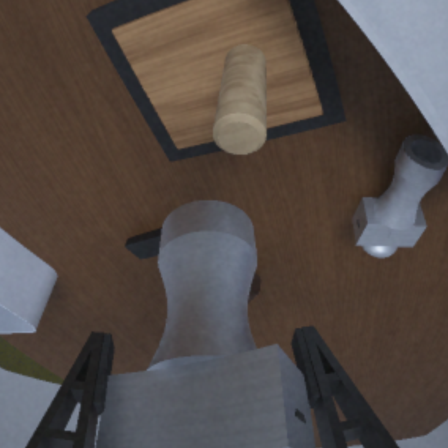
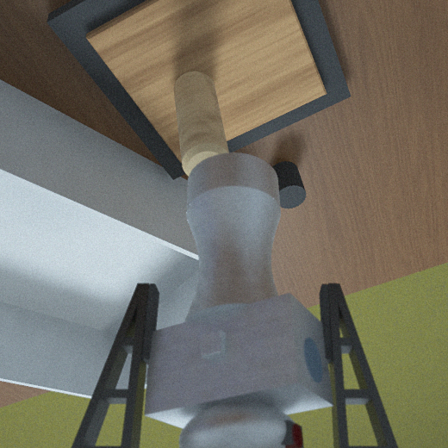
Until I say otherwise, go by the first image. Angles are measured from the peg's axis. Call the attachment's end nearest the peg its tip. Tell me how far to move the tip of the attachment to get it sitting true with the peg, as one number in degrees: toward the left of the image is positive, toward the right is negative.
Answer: -7°
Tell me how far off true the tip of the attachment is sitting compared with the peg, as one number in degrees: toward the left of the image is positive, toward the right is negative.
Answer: 7°
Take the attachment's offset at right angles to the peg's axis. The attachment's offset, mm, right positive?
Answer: -6 mm
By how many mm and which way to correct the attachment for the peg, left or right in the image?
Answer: 6 mm right
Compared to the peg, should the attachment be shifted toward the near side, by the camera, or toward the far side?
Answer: Toward the near side, 15 mm.
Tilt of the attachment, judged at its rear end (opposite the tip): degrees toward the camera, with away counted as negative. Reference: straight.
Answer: 8°
